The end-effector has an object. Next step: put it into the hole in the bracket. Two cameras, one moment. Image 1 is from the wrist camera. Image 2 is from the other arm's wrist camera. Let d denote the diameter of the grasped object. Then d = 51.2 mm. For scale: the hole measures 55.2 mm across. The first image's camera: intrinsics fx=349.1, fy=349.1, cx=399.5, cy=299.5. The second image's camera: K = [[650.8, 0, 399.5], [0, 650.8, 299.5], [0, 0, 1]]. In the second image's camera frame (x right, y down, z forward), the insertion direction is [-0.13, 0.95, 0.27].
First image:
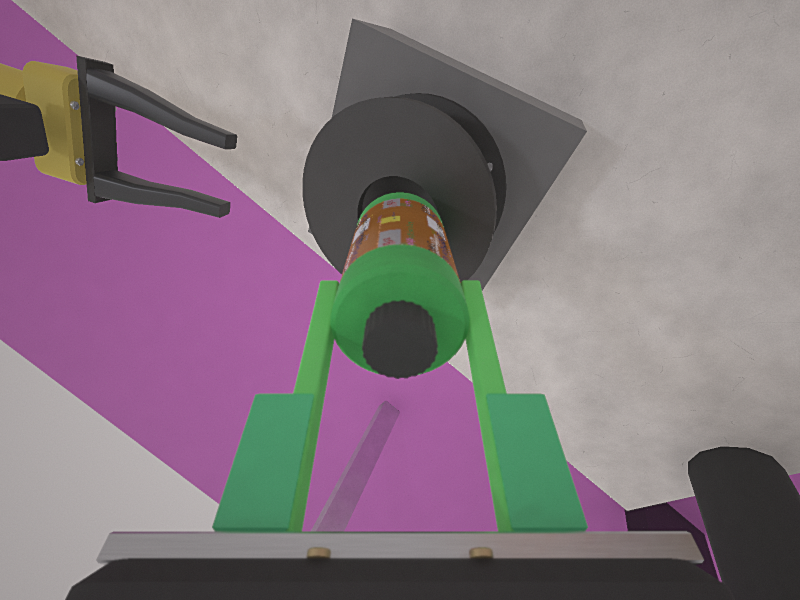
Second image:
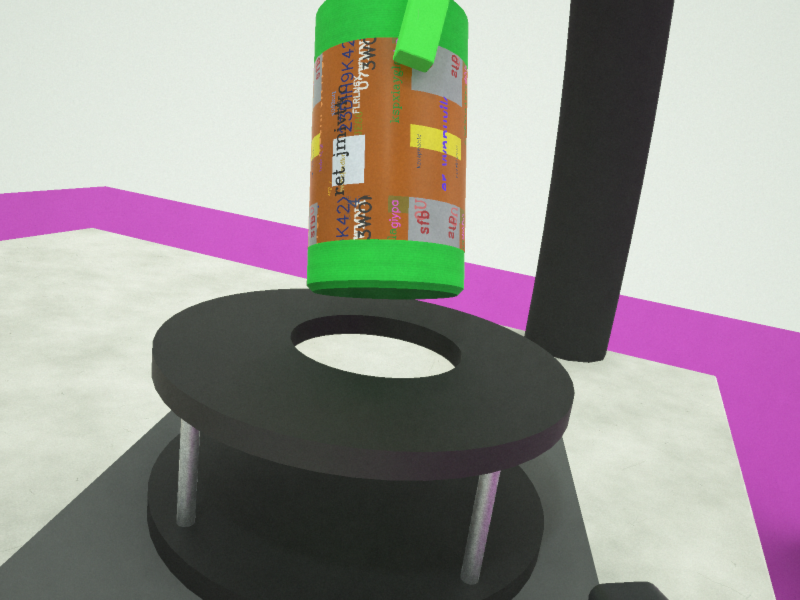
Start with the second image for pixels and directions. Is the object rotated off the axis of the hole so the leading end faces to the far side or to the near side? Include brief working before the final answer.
If it were straight, the object would be seen about 74° from end-on
It's seen about 94° from end-on
Its back end leans 94 - 74 = 20° to the far side, so its leading end points to the near side
Answer: Near side

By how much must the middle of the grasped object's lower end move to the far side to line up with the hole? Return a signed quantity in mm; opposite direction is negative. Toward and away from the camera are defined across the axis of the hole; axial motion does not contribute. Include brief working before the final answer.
The second image: leading end at x=385, y=294, hole at x=377, y=342
The first image: leading end at x=400, y=235, hole at x=397, y=221
Let g be the gap along the axis, d the offset away from the second image's camera, and s the offset to the right in the second image
s ≈ 0.5 mm
In the second image it looks 16.1 mm out along the axis: 0.94 g + 0.34 d = 16.1
In the first image it looks 7.1 mm across the axis (down is positive): 0.86 d + 0.5 s = 7.1
Solving: g = 14.2 mm, d = 8.0 mm
Answer: -8.0

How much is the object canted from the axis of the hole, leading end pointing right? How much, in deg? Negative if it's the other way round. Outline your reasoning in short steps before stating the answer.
Leading end at x=385, y=294
50 mm back along its center line: x=389, y=144
If it were straight, that would be at x=406, y=138
The difference has a component of 16.8 px left
At about 3.14 px/mm, that's 16.8 / 3.14 = 5.4 mm
Its back end leans asin(5.4 / 50) = 6° that way, so its leading end points right
Answer: 6

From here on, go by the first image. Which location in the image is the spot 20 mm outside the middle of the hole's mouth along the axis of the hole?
x=384, y=233

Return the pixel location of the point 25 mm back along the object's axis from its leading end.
x=400, y=252

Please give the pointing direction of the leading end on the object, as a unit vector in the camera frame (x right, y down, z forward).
[0.00, -0.53, 0.85]

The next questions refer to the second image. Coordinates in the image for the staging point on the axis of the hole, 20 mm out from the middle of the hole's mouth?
x=385, y=283

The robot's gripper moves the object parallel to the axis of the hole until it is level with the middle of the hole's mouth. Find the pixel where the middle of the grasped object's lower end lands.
x=379, y=334

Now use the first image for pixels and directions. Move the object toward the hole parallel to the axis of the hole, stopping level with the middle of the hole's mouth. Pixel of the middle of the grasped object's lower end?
x=408, y=227
